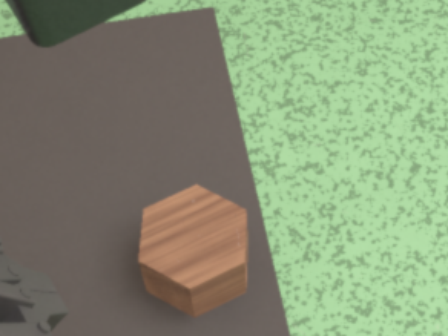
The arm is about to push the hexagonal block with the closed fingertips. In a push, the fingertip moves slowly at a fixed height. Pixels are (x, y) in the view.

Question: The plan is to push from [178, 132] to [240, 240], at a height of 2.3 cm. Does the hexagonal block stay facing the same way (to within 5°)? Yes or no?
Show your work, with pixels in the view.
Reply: In the view, it goes mostly down.
The center of mass is at [195, 251]. Projected to the push's height, it's at [194, 244].
The push's line passes right of the center of mass.
Pushing down, right of the center of mass, turns it clockwise.
Answer: No
